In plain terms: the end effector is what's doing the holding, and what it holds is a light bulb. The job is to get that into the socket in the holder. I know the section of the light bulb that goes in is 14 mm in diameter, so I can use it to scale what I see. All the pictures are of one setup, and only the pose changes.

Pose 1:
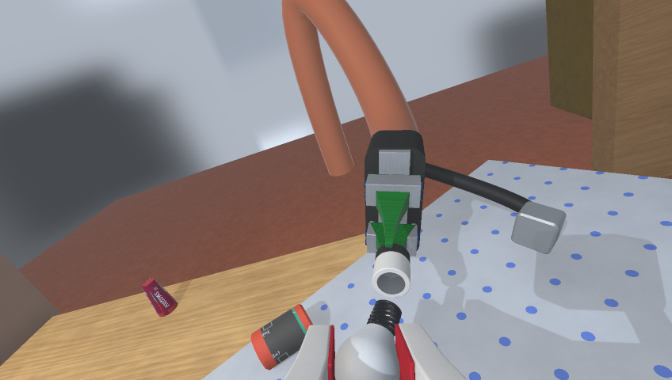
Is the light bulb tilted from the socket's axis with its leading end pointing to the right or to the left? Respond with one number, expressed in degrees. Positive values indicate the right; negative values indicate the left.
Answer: 14
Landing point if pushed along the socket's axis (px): (390, 286)
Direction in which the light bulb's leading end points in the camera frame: [0.43, -0.57, 0.70]

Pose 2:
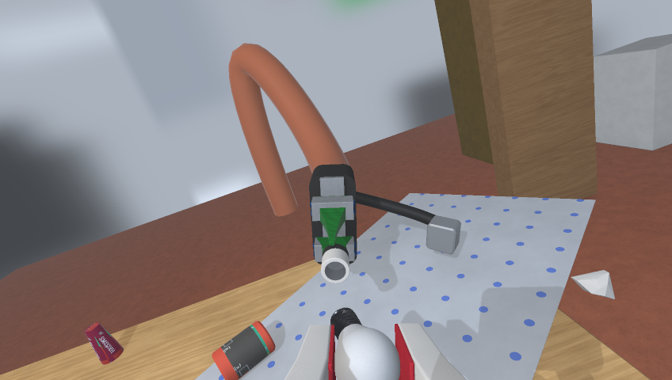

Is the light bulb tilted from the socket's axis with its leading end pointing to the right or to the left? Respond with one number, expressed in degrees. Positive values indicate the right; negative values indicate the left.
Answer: -18
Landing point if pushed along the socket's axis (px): (341, 261)
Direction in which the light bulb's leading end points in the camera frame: [-0.29, -0.24, 0.92]

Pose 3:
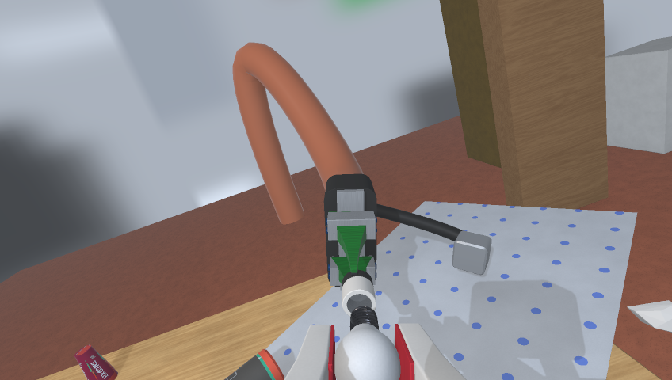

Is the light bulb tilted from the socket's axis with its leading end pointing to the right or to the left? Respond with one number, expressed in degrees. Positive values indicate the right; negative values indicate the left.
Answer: 1
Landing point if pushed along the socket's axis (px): (360, 290)
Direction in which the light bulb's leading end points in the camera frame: [0.06, -0.27, 0.96]

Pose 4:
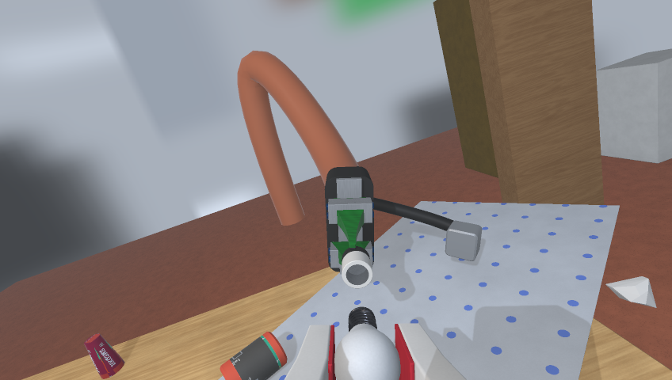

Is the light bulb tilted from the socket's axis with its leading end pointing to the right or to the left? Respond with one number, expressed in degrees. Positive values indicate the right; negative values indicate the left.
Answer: 0
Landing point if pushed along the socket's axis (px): (357, 274)
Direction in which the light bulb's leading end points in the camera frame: [0.02, -0.24, 0.97]

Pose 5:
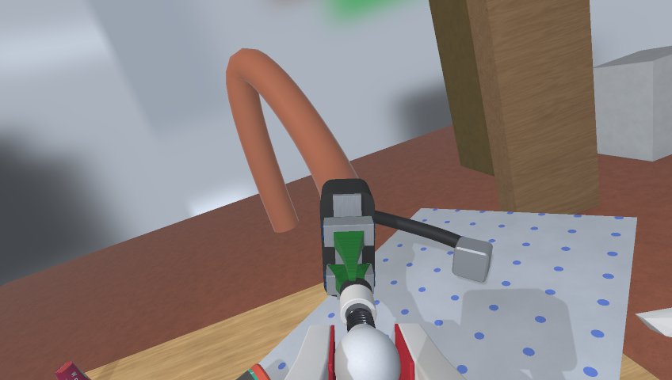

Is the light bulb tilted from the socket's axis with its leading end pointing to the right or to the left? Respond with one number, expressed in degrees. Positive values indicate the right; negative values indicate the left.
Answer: -1
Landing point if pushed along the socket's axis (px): (358, 305)
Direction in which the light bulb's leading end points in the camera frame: [-0.01, -0.20, 0.98]

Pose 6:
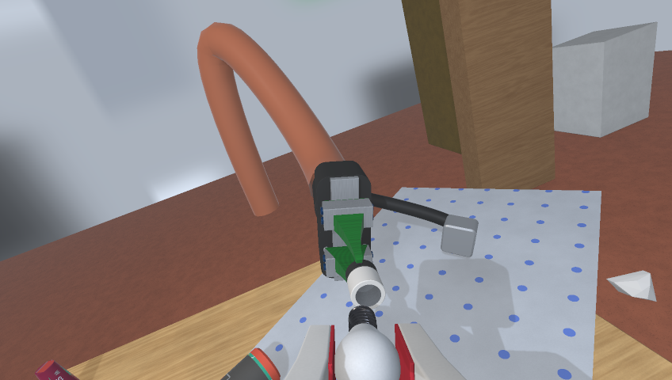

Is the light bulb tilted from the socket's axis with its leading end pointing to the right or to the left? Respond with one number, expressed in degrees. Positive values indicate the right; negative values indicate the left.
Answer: 6
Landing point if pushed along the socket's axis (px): (355, 294)
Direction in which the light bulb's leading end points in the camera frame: [0.02, -0.29, 0.96]

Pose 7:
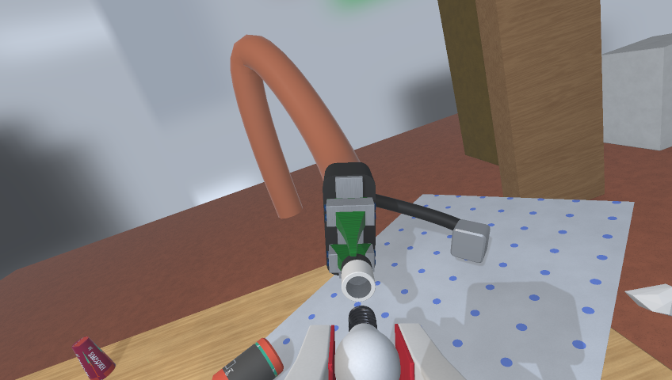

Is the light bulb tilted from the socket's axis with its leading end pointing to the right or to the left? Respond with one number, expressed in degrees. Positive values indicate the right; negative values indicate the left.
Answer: 0
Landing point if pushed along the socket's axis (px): (358, 287)
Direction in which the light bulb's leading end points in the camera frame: [0.02, -0.29, 0.96]

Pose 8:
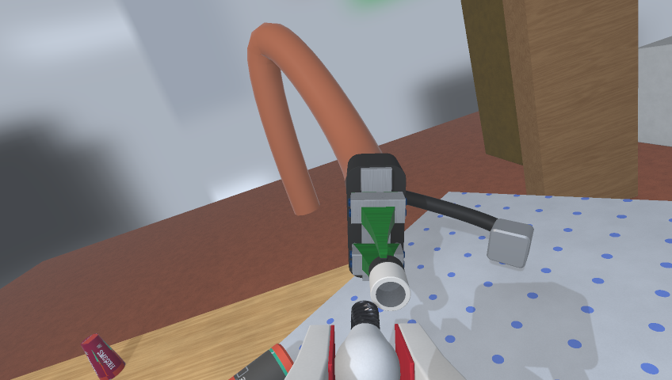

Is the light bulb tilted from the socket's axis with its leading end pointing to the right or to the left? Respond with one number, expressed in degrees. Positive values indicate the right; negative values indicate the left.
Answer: 1
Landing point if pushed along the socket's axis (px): (364, 305)
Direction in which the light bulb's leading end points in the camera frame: [0.07, -0.48, 0.88]
